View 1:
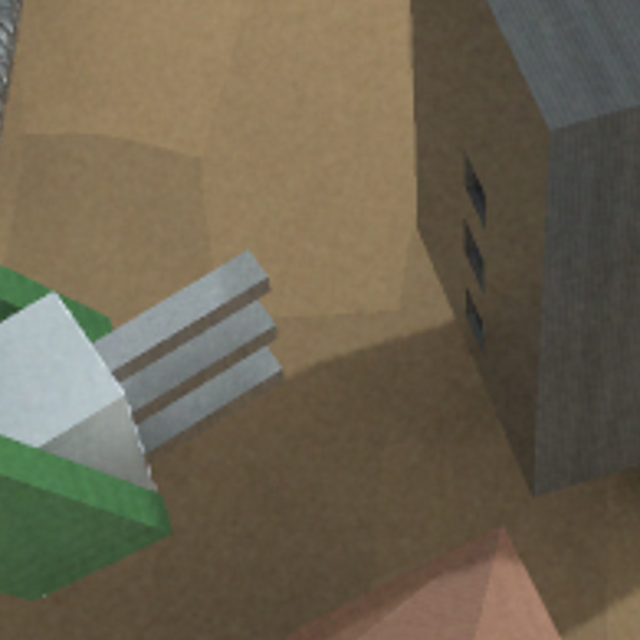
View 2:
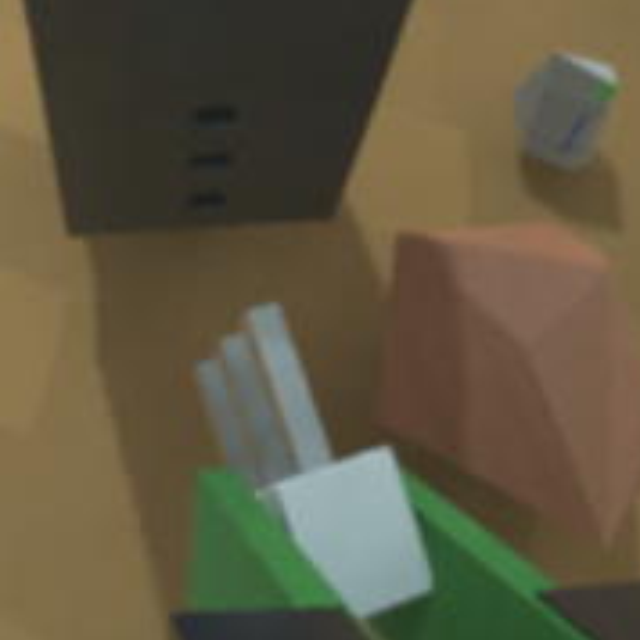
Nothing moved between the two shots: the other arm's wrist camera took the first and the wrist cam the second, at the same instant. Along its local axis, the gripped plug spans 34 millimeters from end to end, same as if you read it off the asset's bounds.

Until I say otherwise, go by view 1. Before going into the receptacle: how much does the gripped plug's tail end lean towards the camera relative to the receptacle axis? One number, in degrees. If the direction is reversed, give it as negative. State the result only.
4
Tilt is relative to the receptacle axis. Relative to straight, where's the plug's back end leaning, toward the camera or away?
It's leaning toward the camera.
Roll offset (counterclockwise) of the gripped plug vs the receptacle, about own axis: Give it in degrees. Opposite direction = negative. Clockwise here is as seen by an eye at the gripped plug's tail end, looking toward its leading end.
-9
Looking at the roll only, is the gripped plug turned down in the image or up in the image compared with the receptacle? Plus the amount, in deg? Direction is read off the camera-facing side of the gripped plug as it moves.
Down, 9°
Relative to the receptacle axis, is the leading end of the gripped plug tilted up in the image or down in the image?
Up
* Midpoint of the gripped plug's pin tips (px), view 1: (267, 318)
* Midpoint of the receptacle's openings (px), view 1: (474, 258)
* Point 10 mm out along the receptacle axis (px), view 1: (385, 284)
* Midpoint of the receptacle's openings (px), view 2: (212, 164)
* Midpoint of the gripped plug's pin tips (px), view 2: (230, 339)
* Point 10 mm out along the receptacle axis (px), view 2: (220, 237)
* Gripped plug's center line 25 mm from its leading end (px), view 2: (298, 540)
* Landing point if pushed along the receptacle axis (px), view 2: (212, 164)
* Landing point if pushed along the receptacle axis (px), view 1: (474, 258)
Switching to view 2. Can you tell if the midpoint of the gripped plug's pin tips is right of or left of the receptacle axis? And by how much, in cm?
0.0 cm
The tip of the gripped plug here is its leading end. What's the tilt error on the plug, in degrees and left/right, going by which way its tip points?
14° left
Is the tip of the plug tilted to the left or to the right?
The tip is tilted to the left.
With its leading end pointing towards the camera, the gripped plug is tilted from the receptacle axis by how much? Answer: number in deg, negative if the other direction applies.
7
